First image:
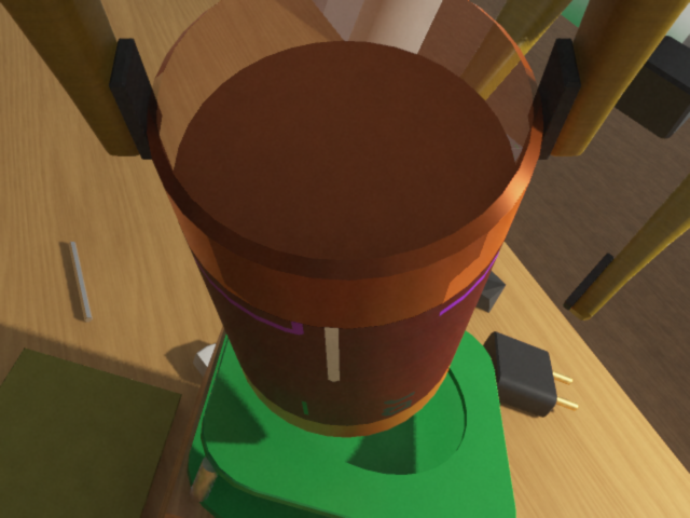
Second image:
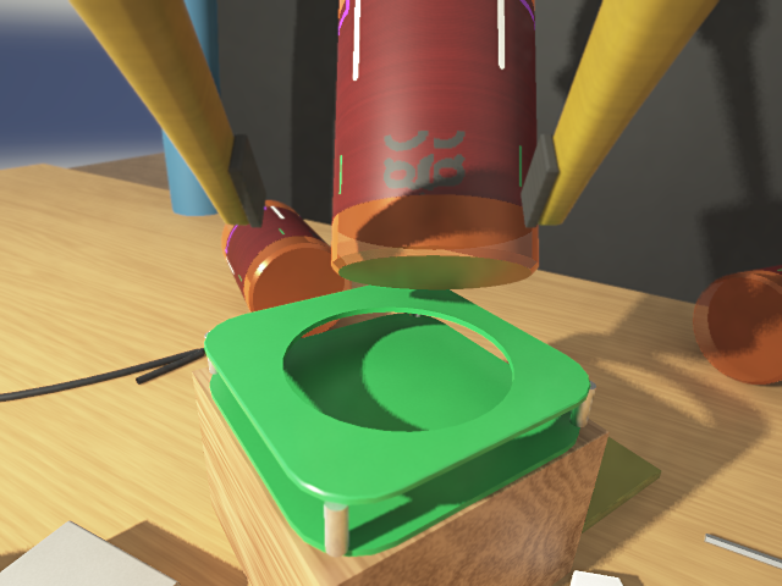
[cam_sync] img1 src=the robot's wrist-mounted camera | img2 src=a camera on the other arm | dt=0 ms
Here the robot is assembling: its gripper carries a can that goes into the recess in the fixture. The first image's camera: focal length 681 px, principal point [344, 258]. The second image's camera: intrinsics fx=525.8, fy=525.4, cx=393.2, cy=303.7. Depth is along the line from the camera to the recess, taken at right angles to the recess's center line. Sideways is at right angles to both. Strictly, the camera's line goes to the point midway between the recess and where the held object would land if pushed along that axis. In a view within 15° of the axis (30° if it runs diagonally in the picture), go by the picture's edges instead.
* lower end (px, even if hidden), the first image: [345, 329]
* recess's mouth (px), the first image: [369, 379]
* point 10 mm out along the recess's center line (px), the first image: [381, 358]
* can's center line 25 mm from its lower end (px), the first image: [345, 293]
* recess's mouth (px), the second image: [398, 357]
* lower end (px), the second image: [433, 275]
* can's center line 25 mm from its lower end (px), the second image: [434, 195]
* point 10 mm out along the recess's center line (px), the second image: [400, 327]
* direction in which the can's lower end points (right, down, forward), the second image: [-0.02, 0.99, -0.12]
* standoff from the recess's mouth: 21 mm
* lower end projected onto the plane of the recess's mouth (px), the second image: [428, 336]
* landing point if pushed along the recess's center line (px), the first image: [320, 377]
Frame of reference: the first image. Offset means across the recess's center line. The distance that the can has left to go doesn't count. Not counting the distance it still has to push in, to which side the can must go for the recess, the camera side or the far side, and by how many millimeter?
To the far side, 10 mm.
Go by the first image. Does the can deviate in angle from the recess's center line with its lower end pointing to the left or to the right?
right
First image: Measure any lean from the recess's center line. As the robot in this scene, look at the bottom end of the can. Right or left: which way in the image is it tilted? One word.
right
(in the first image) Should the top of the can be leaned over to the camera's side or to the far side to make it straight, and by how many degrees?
To the far side, 31.8 degrees.
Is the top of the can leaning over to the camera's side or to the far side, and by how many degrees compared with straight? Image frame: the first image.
To the camera's side, 31.8 degrees.
